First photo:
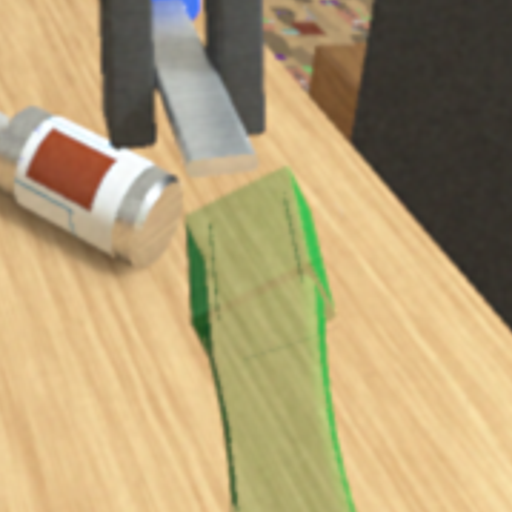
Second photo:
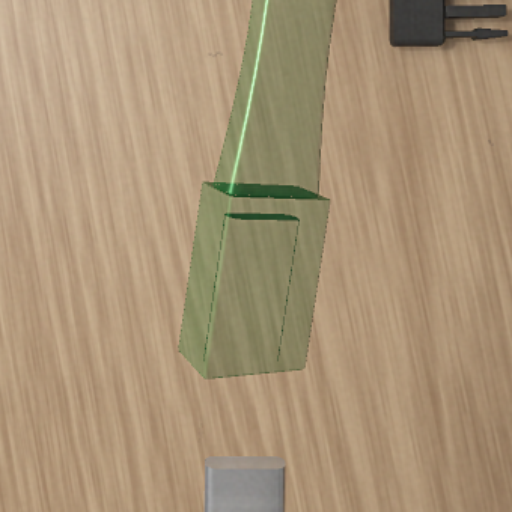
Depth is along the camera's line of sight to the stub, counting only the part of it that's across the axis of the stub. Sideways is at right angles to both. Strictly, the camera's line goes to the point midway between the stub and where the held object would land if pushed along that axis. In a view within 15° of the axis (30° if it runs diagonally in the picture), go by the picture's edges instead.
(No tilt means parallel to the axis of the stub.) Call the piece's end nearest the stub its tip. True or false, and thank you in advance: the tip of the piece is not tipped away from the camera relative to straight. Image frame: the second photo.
True
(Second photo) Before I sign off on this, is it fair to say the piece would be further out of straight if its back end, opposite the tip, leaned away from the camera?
Yes
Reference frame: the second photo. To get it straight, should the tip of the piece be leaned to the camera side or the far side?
Lean it 2° to the far side.
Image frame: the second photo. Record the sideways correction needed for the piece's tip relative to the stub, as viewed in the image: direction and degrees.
Right, 8°
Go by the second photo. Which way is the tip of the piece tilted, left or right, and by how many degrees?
Left, 8 degrees
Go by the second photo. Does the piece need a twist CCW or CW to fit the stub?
It needs a 24° twist CW.
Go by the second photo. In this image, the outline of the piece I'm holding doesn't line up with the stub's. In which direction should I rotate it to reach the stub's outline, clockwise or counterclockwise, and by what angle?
Clockwise, 24°.
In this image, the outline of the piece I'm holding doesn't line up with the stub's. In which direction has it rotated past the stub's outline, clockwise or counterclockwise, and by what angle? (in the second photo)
Counterclockwise, 24°.
